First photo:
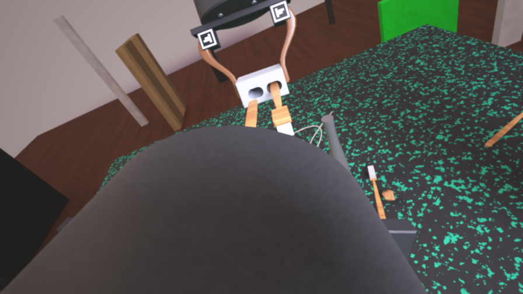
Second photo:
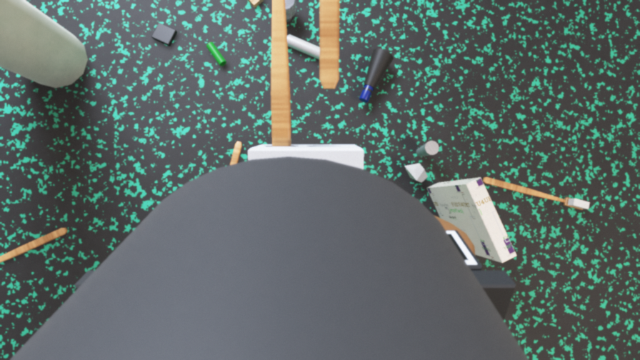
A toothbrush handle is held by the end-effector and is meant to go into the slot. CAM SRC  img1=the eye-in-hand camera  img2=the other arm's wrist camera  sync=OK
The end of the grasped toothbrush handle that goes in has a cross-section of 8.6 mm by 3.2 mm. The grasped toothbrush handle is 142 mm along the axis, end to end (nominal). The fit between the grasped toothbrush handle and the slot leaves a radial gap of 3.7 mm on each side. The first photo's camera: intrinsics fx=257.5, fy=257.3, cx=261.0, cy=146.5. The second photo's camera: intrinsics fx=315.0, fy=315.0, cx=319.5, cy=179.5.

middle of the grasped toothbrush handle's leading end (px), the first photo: (253, 100)
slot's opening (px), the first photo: (255, 92)
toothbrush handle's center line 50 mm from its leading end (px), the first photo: (251, 118)
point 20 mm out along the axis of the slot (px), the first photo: (255, 97)
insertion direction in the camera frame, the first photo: [0.00, -0.41, 0.91]
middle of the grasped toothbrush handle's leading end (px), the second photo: (329, 88)
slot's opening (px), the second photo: (324, 146)
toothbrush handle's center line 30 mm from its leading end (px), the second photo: (329, 16)
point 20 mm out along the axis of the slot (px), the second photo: (324, 100)
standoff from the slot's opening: 25 mm
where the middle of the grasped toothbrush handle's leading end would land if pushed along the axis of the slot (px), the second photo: (328, 146)
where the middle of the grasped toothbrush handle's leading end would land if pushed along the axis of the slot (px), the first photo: (253, 94)
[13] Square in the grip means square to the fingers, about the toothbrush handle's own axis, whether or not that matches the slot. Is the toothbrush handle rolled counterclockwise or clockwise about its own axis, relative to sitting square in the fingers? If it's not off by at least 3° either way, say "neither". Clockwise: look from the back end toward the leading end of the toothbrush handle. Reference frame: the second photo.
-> counterclockwise
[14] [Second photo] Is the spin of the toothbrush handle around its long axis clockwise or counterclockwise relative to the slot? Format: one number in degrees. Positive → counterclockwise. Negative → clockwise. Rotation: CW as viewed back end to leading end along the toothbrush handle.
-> 0
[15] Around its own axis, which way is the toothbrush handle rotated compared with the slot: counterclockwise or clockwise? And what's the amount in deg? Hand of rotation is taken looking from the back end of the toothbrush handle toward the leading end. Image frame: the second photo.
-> 0°
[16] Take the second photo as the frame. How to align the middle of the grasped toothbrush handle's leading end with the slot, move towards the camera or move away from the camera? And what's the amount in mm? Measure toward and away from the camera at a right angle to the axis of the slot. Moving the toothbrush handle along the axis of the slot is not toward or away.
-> towards, 1 mm
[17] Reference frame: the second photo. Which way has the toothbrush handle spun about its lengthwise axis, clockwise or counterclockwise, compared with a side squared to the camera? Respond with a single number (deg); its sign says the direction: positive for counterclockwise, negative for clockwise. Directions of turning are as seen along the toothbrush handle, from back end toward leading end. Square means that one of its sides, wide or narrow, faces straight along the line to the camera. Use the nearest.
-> 2
